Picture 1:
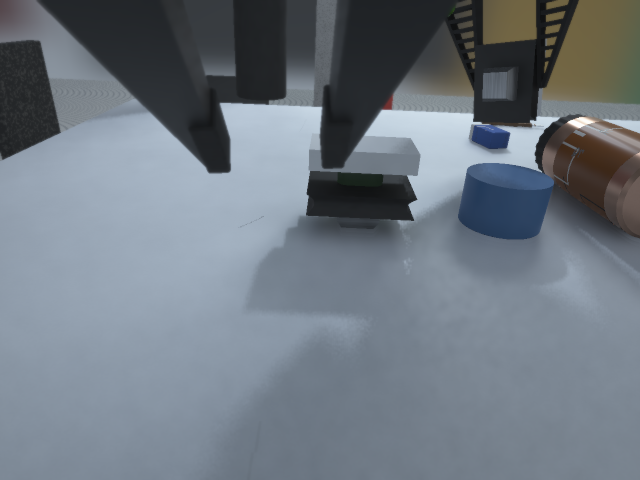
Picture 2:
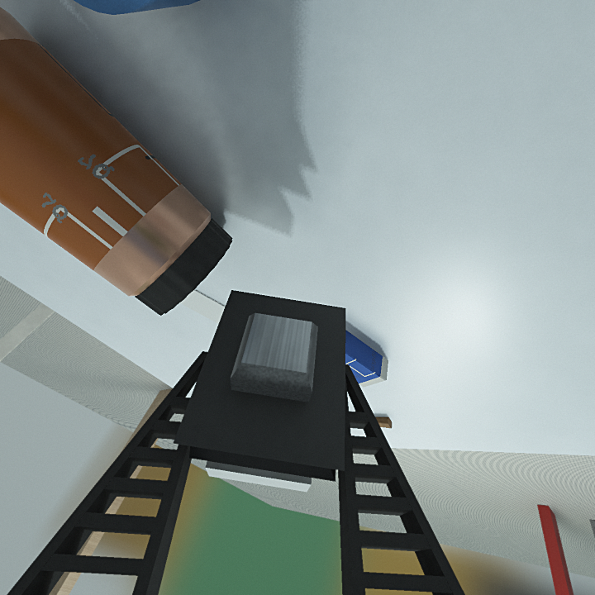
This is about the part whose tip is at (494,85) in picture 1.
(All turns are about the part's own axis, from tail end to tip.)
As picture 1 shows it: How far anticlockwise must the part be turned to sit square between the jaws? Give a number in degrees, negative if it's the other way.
4
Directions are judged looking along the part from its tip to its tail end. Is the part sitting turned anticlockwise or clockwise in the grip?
Clockwise
